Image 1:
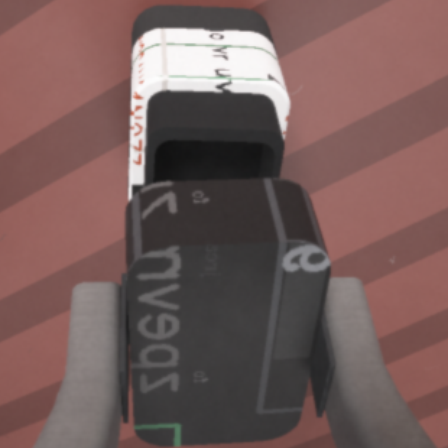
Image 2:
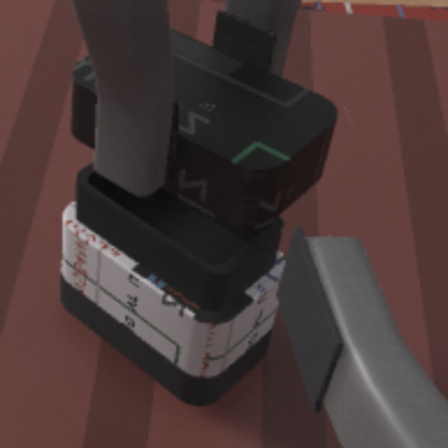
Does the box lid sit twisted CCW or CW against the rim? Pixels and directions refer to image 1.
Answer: It sits twisted 3° CCW.

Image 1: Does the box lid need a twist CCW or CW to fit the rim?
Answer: It needs a 3° twist CW.

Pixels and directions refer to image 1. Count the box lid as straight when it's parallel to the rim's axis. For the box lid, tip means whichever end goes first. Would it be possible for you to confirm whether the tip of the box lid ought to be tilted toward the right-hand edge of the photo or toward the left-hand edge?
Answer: It ought to be tilted toward the right-hand edge.

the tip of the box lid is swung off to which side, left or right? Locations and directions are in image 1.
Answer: left

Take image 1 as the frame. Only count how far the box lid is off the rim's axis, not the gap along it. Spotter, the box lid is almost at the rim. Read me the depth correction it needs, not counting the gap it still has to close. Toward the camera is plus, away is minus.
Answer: +2 mm
